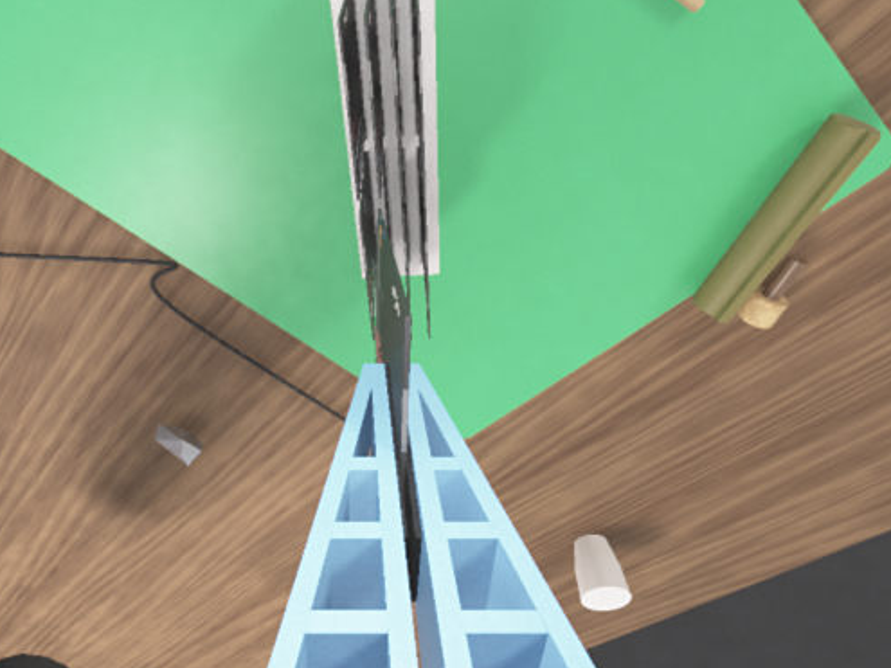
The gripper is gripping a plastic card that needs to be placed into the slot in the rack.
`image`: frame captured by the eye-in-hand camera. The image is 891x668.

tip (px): (377, 303)
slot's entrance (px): (388, 211)
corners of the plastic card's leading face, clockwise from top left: (377, 213), (380, 213), (377, 384), (374, 384)
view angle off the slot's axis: 29°
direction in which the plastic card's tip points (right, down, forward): [0.00, -0.33, 0.94]
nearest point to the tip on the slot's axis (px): (386, 357)
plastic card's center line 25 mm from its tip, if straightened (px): (375, 363)
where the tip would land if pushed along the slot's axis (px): (381, 166)
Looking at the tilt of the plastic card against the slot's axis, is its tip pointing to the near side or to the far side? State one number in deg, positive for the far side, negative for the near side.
19
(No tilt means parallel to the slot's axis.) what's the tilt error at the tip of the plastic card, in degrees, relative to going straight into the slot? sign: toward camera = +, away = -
-19°
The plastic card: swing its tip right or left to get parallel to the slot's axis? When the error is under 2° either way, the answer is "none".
right
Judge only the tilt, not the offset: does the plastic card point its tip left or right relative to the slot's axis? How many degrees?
3° left
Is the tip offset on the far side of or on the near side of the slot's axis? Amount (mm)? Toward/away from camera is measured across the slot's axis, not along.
20.7 mm to the near side
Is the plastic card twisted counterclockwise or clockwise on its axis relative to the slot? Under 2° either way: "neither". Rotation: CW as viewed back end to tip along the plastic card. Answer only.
clockwise
